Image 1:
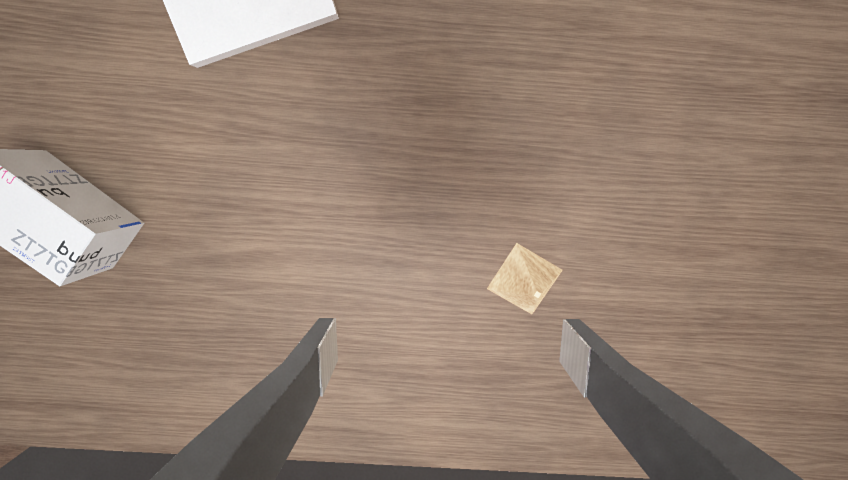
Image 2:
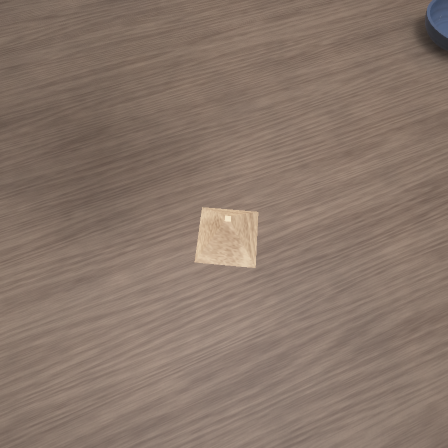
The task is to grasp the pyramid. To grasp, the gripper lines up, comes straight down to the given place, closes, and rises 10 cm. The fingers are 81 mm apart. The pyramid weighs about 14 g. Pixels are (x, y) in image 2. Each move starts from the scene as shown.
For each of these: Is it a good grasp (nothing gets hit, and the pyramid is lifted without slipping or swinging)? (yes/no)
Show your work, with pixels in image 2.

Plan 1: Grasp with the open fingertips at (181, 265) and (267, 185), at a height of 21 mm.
Way in: clear.
The fingers overlap it by 13 mm from their tips.
They meet a corner or a slope.
That's too steep for friction to hold.
Answer: no

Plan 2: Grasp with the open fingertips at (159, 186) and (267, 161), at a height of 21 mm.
Way in: clear.
Between the pads: nothing. They close 21 mm to the side of it.
Answer: no
